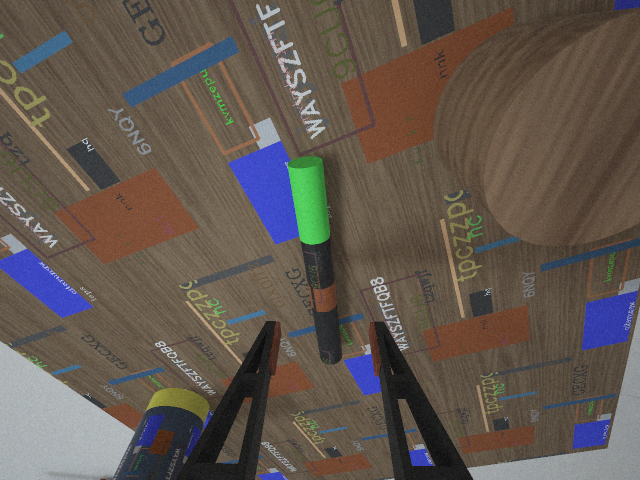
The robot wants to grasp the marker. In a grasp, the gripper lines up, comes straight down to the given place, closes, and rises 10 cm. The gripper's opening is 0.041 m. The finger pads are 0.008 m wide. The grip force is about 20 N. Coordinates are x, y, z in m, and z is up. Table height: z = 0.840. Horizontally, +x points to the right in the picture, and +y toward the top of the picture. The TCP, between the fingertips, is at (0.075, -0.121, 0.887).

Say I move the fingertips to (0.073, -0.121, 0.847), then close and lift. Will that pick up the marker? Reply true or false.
true

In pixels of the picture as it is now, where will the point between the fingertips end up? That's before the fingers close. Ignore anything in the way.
(321, 272)

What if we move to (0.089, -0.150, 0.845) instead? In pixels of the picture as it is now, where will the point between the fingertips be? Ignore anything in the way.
(346, 306)

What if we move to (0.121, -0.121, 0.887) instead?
(424, 328)

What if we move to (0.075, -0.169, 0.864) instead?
(324, 350)

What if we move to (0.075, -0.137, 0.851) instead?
(324, 297)
